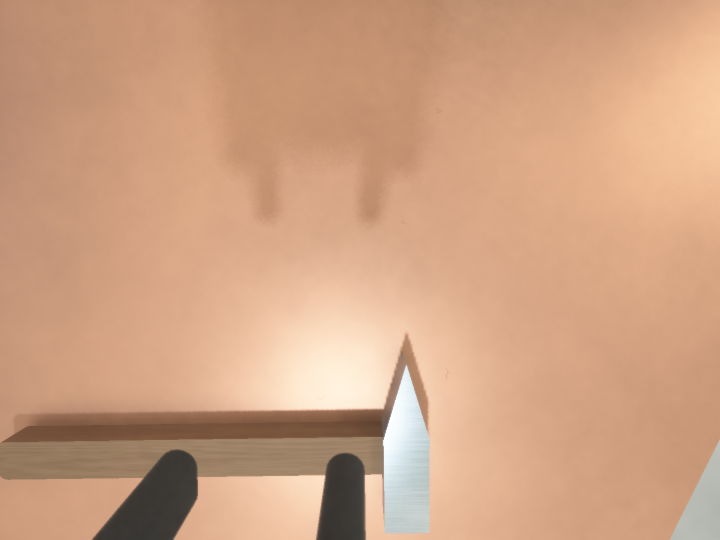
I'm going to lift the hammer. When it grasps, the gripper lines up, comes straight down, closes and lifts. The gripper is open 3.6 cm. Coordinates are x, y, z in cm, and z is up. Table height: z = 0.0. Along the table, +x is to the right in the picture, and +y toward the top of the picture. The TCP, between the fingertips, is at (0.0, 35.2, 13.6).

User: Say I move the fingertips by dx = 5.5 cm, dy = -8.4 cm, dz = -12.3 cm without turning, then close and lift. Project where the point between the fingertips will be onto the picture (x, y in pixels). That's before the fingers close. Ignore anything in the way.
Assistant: (406, 487)

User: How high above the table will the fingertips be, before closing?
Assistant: 1.3 cm

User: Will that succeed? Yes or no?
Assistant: Yes

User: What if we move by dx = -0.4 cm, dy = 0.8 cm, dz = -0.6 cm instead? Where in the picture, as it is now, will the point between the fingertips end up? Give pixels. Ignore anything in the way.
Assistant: (252, 441)

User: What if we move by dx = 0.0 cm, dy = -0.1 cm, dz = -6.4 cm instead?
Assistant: (296, 390)

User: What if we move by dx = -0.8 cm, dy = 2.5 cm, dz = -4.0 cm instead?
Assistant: (264, 350)

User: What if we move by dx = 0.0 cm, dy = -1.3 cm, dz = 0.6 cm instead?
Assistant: (259, 536)

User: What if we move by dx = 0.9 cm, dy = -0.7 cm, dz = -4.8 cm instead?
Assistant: (314, 423)
